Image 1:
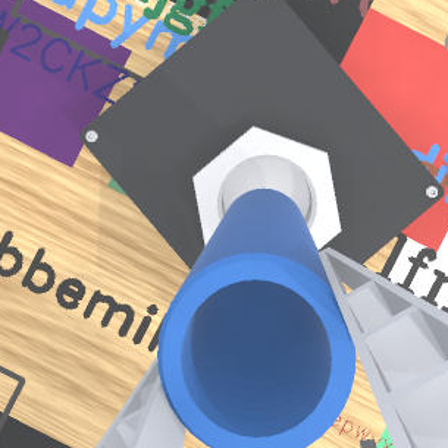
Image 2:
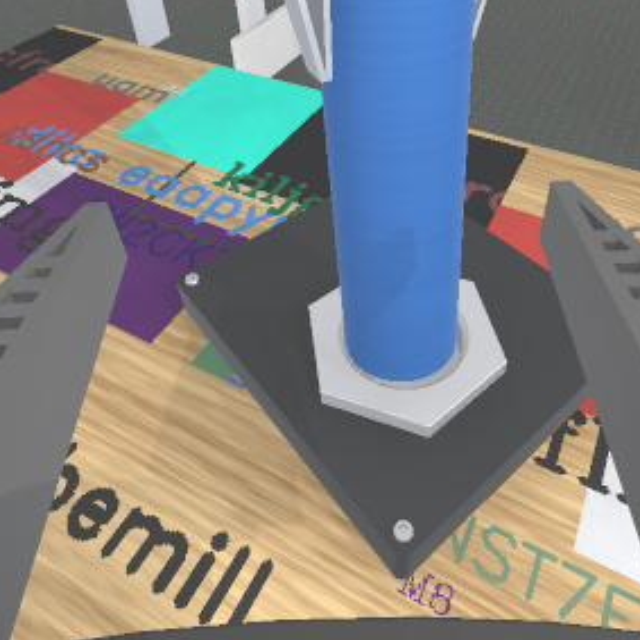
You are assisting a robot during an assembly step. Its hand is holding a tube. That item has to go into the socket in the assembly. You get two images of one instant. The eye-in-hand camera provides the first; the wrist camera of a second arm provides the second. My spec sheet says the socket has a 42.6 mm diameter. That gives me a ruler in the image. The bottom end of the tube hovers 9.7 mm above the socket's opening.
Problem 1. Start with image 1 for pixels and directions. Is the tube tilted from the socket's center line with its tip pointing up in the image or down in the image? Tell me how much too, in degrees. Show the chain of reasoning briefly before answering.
Tip at (263, 230)
50 mm back along its center line: (262, 258)
If it were straight, that would be at (266, 272)
The difference has a component of 13.9 px up in the image
At about 2.94 px/mm, that's 13.9 / 2.94 = 4.7 mm
Its rear end leans asin(4.7 / 50) = 5° that way, so its tip points down in the image
So: 5° down

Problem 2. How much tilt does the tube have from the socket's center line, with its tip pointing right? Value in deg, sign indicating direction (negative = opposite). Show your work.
Tip at (263, 230)
50 mm back along its center line: (262, 258)
If it were straight, that would be at (266, 272)
The difference has a component of 4.8 px left
At about 2.95 px/mm, that's 4.8 / 2.95 = 1.6 mm
Its rear end leans asin(1.6 / 50) = 2° that way, so its tip points right
So: 2

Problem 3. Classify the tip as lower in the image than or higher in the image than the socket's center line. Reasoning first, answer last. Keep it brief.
Tip at (263, 230), socket at (267, 204)
Gap along the axis ≈ 9.7 mm
Pushed straight in, it lands at (263, 224)
Its miss has a component of 20.1 px down in the image
Scale that way ≈ 2.14 px/mm
Offset = 20.1 / 2.14 = 9.4 mm
So: Lower

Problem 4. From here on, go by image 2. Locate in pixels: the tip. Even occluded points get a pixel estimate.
(400, 336)

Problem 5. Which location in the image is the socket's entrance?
(403, 331)

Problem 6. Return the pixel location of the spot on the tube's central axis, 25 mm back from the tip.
(399, 280)

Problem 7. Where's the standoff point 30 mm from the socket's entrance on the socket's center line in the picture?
(405, 273)

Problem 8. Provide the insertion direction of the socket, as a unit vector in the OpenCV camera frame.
[0.02, 0.77, 0.64]

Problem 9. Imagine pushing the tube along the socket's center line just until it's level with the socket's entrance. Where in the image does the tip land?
(399, 354)
